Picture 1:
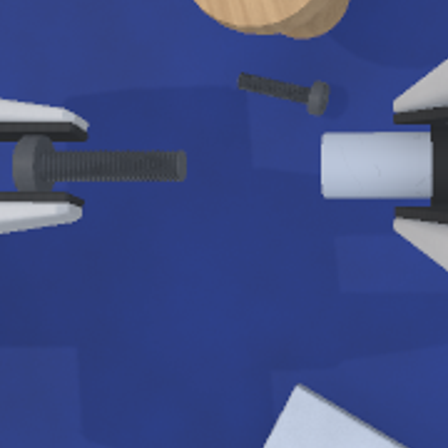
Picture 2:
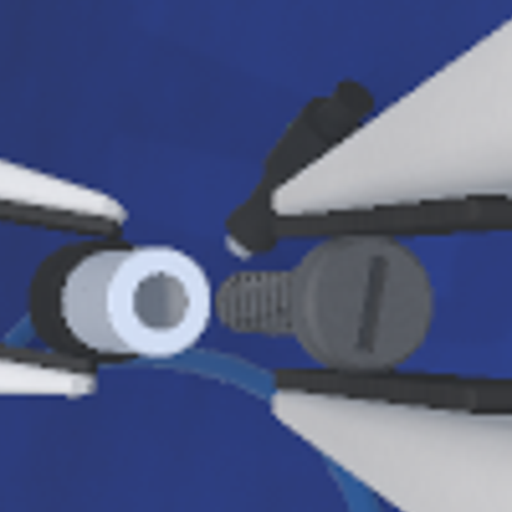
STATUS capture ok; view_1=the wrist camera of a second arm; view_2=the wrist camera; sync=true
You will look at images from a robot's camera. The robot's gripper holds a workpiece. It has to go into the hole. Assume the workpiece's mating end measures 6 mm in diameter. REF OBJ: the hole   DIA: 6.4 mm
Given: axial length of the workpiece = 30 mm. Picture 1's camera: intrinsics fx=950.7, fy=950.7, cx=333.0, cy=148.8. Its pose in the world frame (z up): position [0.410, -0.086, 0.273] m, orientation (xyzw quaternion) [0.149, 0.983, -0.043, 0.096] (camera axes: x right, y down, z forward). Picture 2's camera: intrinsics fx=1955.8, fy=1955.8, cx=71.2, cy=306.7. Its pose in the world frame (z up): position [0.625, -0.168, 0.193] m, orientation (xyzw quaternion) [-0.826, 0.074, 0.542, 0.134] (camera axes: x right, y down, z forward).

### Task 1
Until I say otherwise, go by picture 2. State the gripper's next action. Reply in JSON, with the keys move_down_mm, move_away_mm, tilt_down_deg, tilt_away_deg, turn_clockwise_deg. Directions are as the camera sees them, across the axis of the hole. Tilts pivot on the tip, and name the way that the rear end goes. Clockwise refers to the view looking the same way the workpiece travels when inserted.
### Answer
{"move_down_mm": 0.0, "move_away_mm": 0.0, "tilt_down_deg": 0, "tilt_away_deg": 0, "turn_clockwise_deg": 0}
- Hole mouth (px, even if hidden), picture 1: [323, 165]
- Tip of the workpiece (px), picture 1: [183, 165]
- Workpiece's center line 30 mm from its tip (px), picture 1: [24, 166]
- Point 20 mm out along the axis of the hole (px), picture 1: [215, 165]
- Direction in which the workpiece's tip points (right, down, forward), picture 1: [1.00, 0.00, -0.08]
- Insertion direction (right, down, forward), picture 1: [1.00, 0.00, -0.08]
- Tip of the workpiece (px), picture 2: [243, 302]
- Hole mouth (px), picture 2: [160, 301]
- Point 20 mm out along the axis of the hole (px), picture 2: [222, 302]
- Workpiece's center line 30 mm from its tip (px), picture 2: [371, 303]
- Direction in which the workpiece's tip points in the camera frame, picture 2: [-0.26, -0.01, 0.96]
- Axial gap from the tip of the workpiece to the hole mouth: 25.9 mm
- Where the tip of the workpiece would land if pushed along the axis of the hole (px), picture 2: [160, 301]
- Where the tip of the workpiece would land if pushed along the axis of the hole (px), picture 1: [323, 165]
